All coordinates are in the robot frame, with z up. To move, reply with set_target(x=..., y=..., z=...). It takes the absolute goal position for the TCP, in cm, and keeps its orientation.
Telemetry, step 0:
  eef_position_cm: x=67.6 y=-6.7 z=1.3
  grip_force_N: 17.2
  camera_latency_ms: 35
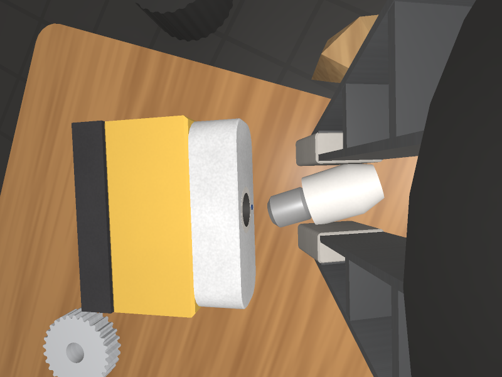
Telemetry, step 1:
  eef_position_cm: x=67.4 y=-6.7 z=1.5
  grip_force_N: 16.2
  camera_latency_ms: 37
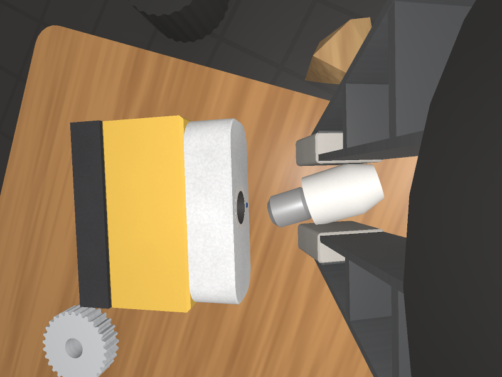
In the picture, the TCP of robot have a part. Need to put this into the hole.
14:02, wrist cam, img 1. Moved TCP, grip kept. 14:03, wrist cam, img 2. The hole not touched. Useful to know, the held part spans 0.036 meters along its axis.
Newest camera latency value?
37 ms
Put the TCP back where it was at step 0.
set_target(x=67.6, y=-6.7, z=1.3)
